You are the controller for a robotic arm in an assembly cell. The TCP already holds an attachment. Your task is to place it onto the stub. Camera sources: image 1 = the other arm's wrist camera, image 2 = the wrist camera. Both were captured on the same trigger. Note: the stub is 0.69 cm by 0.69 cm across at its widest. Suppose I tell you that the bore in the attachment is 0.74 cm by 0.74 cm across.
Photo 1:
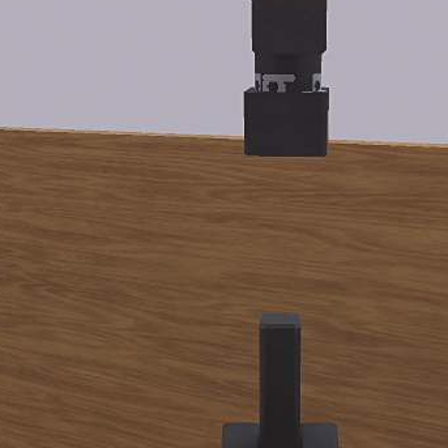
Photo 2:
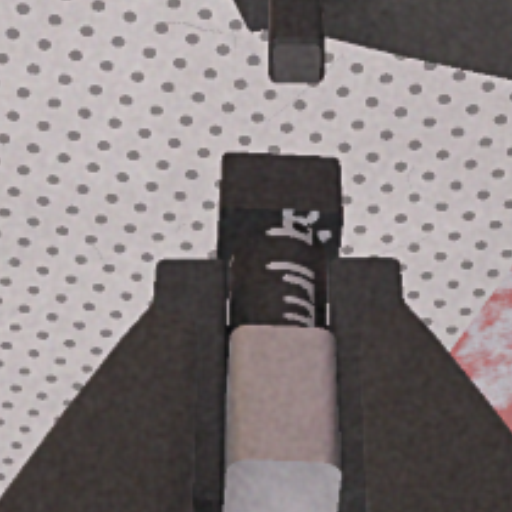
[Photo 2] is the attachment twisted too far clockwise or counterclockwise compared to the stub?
clockwise
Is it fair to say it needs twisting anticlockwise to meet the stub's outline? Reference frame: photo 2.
Yes
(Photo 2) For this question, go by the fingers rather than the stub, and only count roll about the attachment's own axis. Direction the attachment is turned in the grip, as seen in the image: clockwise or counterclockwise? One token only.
clockwise
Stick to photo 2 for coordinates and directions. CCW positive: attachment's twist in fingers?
-4°
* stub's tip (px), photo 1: (279, 318)
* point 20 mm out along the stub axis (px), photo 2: (299, 167)
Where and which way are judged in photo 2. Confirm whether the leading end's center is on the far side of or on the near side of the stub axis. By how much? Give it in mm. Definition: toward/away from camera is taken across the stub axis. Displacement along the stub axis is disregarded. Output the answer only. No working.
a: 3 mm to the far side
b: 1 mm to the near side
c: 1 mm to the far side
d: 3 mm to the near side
b
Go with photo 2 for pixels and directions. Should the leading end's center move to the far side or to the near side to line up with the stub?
far side
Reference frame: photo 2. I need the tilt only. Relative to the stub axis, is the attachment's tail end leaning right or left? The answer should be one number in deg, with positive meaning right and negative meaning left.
0
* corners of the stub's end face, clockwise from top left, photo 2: (273, 45), (320, 44), (319, 82), (273, 83)
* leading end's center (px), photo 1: (287, 151)
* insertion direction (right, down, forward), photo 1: [0.00, 0.95, 0.32]
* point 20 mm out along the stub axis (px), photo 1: (279, 197)
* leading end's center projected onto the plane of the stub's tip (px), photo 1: (287, 313)
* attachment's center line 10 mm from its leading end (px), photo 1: (287, 84)
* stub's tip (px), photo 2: (296, 64)
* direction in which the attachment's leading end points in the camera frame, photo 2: [-0.01, -0.58, 0.81]
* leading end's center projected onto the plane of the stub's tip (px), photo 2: (276, 55)
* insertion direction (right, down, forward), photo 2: [-0.01, -0.58, 0.81]
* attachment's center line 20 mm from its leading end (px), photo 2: (278, 331)
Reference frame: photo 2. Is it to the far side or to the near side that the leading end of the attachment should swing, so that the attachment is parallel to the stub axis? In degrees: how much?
0°
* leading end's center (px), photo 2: (277, 198)
